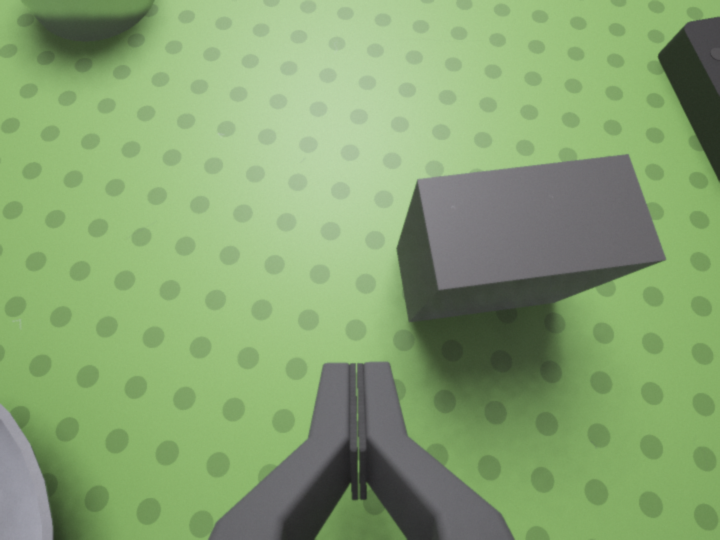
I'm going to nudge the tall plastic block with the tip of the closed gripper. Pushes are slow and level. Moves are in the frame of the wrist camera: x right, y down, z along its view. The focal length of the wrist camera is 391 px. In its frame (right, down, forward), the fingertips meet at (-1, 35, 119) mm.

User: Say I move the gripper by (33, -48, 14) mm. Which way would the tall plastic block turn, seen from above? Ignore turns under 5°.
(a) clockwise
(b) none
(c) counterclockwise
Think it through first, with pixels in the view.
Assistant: The push goes from (356, 385) to (455, 231).
In the view, it goes mostly up.
The center of mass is at (499, 252). Projected to the push's height, it's at (509, 244).
The push's line passes left of the center of mass.
Pushing up, left of the center of mass, turns it clockwise.
Answer: a

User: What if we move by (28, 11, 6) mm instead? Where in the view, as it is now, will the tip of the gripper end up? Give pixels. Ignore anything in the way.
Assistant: (445, 416)

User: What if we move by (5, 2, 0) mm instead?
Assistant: (372, 392)

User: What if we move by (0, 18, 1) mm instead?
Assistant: (356, 444)

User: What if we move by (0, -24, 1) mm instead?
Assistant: (356, 306)

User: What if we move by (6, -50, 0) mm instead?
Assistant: (375, 219)
